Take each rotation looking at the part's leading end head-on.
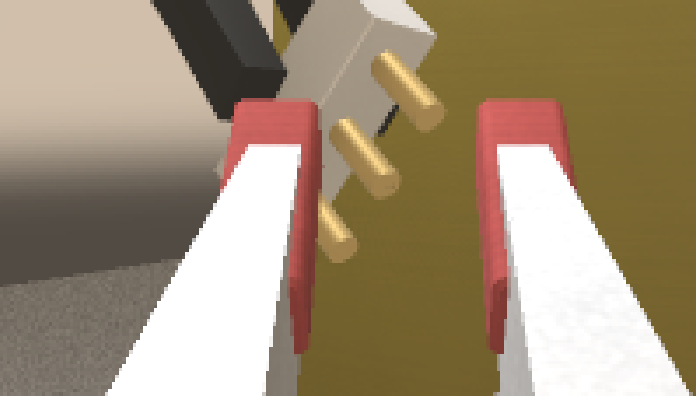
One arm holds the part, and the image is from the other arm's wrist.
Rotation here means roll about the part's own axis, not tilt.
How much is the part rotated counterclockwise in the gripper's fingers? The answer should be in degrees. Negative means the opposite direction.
-9
